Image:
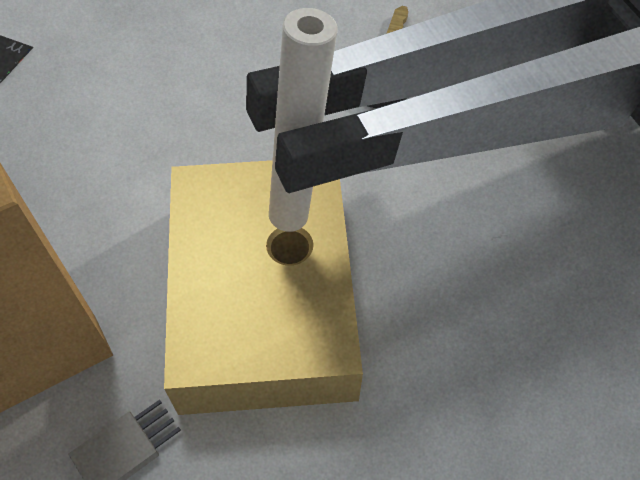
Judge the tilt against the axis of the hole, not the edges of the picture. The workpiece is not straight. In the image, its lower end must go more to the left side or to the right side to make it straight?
right

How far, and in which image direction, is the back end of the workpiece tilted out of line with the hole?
6° to the right
